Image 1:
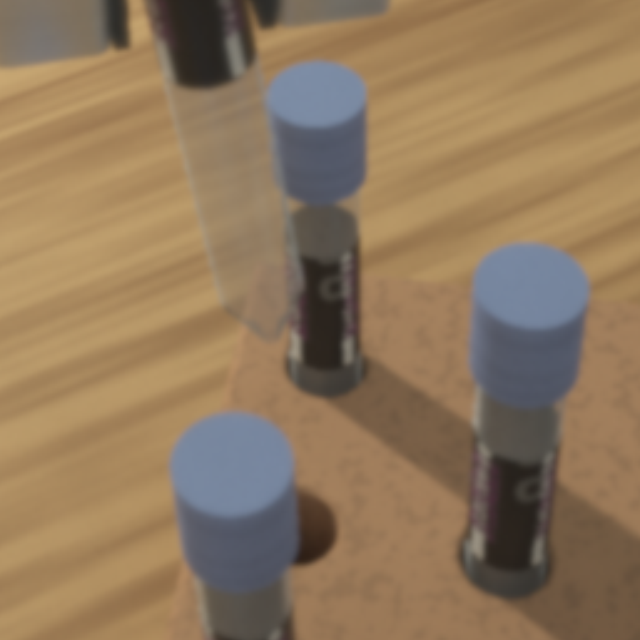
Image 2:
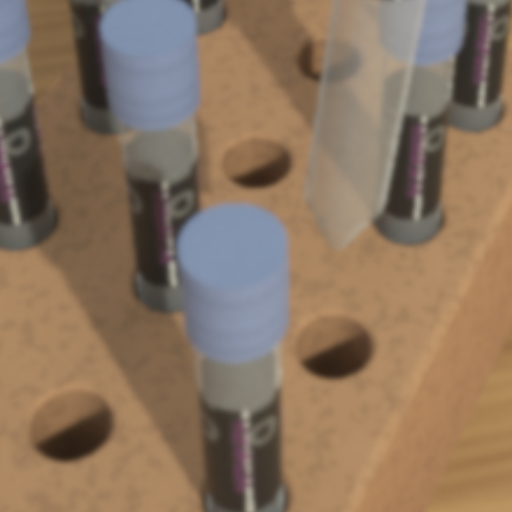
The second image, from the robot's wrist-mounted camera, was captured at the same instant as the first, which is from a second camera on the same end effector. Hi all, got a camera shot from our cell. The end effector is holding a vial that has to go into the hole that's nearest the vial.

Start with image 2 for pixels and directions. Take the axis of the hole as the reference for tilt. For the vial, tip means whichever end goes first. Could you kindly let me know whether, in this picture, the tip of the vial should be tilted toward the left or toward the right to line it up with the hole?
The tip should be tilted toward the right.

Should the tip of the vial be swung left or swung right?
It should be swung right.

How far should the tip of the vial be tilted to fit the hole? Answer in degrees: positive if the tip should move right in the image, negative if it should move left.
+6°

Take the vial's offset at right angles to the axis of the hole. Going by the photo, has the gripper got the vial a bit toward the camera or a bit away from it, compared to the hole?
A bit toward the camera, 5.7 mm.

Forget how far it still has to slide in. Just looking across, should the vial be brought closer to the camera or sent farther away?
farther away
